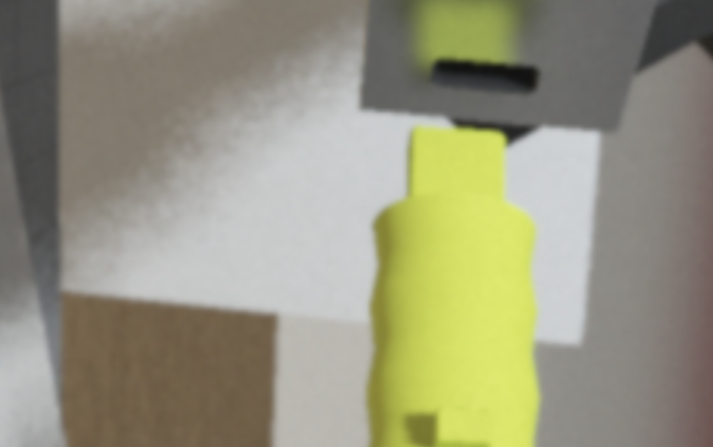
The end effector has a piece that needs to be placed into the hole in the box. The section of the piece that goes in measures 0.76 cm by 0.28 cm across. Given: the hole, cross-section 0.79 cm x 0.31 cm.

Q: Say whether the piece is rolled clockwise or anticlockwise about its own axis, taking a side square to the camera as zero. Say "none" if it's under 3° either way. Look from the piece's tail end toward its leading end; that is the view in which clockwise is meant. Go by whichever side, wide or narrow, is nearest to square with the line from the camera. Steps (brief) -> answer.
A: Across its leading end, its midline runs from (408, 134) to (503, 142)
Square to the camera, that would run from (408, 137) to (503, 139)
So it's rolled about 7° clockwise
Answer: Clockwise
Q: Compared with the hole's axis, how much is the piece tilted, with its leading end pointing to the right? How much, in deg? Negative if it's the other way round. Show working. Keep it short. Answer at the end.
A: Leading end at (456, 138)
20 mm back along its center line: (452, 360)
If it were straight, that would be at (445, 356)
The difference has a component of 7.6 px to the right
At about 13.52 px/mm, that's 7.6 / 13.52 = 0.6 mm
Its tail end leans asin(0.6 / 20) = 2° that way, so its leading end points to the left
Answer: -2
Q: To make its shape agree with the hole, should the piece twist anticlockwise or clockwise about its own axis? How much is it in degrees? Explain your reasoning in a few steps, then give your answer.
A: Across its leading end, its midline runs from (408, 134) to (503, 142)
Matched to the hole, that would run from (408, 135) to (503, 141)
So it's rolled about 2° clockwise
Answer: Anticlockwise, 2°
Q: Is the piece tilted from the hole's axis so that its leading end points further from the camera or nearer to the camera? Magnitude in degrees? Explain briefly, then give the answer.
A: If it were straight, the piece would be seen about 53° from end-on
It's seen about 55° from end-on
Its tail end leans 55 - 53 = 2° further from the camera, so its leading end points nearer to the camera
Answer: Nearer, 2°
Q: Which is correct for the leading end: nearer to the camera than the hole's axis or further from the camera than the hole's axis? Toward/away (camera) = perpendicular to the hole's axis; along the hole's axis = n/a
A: Further
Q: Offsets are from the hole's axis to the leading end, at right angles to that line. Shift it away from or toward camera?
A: Toward
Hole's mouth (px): (485, 76)
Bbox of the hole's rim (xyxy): [433, 59, 537, 93]
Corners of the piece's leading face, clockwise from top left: (410, 124), (505, 132), (500, 152), (406, 144)
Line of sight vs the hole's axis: 51°
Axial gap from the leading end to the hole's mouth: 3.0 mm
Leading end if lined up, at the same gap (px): (484, 106)
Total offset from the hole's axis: 4.8 mm
